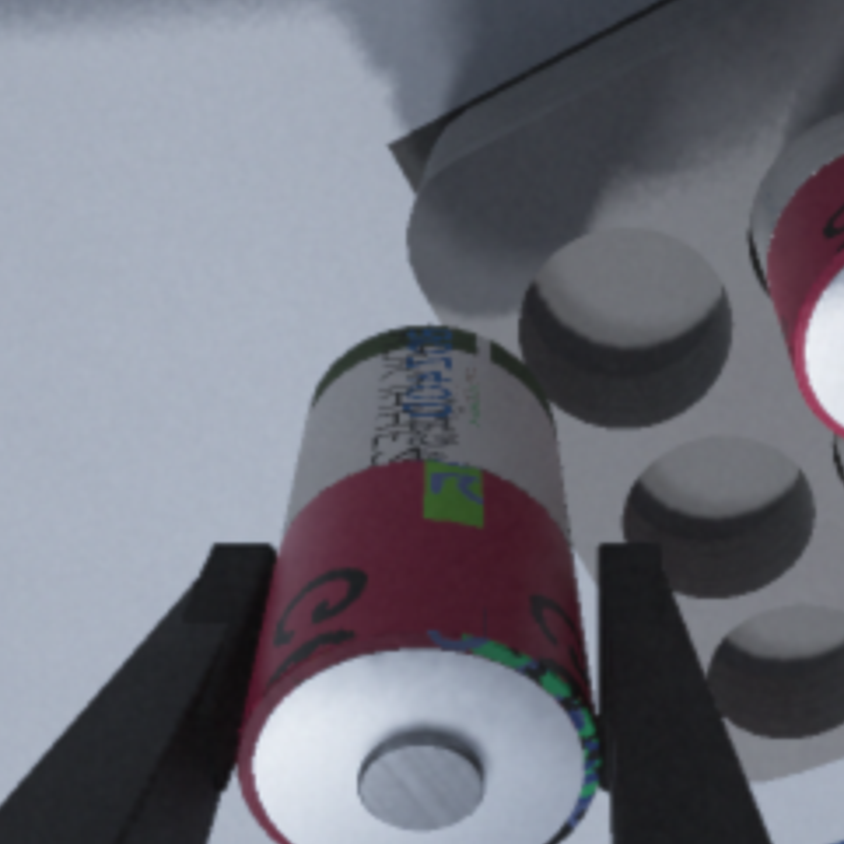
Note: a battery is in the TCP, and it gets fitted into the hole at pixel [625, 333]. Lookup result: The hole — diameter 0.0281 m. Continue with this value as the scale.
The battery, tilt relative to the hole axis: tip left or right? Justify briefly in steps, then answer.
Tip at (432, 440)
50 mm back along its center line: (421, 776)
If it were straight, that would be at (359, 778)
The difference has a component of 62.4 px right
At about 14.05 px/mm, that's 62.4 / 14.05 = 4.4 mm
Its rear end leans asin(4.4 / 50) = 5° that way, so its tip points left
Answer: left
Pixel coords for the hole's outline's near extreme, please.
(638, 227)
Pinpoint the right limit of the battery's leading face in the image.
(555, 445)
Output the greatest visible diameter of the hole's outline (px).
214 px
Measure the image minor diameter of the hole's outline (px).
201 px
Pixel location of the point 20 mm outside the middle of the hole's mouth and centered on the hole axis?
(629, 404)
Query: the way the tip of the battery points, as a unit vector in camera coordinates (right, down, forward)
[-0.09, -0.60, 0.79]
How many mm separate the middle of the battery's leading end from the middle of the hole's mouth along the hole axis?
36.0 mm
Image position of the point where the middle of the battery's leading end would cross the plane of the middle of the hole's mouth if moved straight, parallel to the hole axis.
(461, 304)
